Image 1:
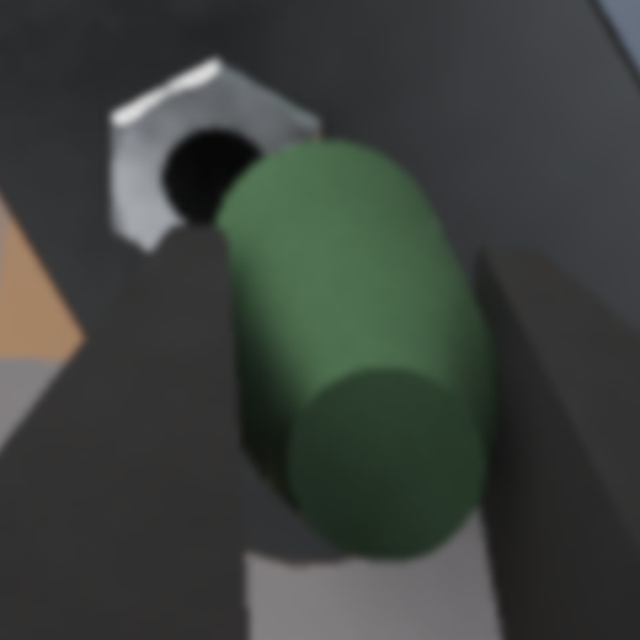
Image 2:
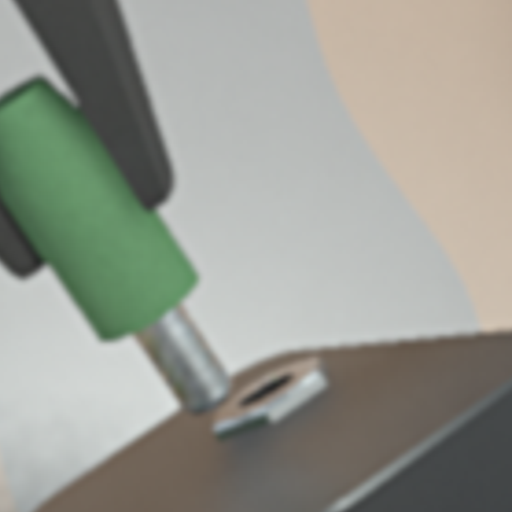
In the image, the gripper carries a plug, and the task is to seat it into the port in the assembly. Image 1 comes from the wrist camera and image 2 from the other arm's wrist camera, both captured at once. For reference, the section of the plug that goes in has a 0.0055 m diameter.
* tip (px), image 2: (212, 402)
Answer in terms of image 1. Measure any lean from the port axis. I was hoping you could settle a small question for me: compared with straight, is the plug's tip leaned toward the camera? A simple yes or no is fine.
No
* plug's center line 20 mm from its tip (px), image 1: (346, 324)
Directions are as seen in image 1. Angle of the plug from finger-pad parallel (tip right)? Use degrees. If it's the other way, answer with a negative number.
-2
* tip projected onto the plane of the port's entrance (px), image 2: (220, 416)
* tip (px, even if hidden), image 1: (307, 186)
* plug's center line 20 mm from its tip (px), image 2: (95, 226)
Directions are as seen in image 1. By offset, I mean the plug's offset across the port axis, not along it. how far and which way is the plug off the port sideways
5.0 mm right
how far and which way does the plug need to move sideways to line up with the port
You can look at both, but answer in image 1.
5.0 mm left
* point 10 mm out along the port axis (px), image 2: (213, 299)
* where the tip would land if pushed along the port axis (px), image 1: (305, 174)
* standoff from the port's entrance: 1.6 mm
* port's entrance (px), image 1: (216, 179)
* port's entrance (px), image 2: (265, 390)
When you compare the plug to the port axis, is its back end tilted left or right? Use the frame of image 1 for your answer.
right
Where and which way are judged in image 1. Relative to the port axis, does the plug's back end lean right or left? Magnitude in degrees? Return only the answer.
3° right
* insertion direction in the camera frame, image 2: [0.47, 0.82, 0.33]
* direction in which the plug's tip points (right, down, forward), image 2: [0.49, 0.76, 0.43]
